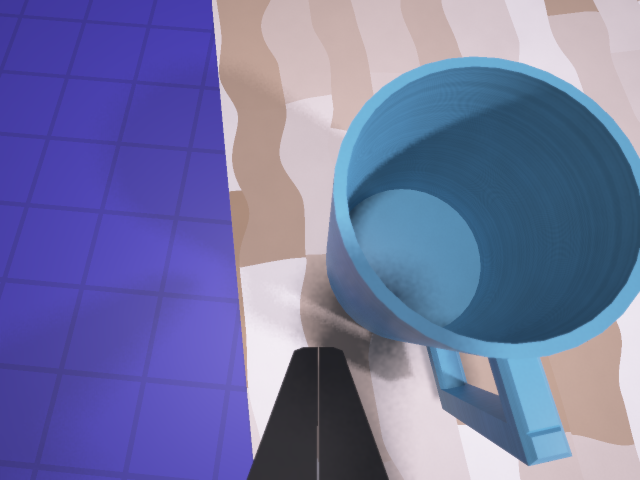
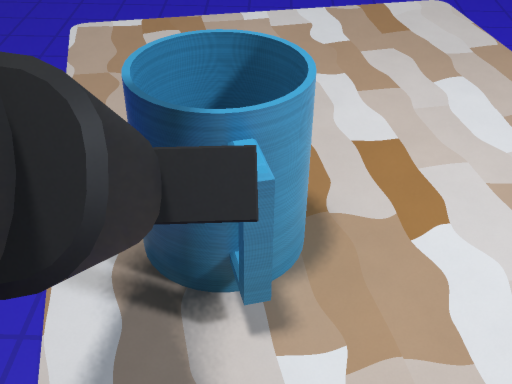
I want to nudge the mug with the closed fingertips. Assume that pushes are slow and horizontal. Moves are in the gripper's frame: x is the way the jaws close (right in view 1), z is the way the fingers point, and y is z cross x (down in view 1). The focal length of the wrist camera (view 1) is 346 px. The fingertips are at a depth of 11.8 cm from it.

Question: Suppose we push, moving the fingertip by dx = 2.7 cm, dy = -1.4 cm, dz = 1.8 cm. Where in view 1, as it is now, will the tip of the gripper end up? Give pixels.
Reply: [394, 283]

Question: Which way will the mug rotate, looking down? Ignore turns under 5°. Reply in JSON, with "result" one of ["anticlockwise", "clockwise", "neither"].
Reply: {"result": "neither"}

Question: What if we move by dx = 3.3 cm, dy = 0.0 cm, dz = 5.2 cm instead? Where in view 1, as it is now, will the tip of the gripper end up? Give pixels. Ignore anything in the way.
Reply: [389, 251]

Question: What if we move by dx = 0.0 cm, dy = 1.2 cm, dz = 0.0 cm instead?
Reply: [318, 368]

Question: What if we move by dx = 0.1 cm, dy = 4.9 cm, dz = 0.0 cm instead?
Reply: [319, 416]

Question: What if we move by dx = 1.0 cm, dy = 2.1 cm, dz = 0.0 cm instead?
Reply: [343, 382]
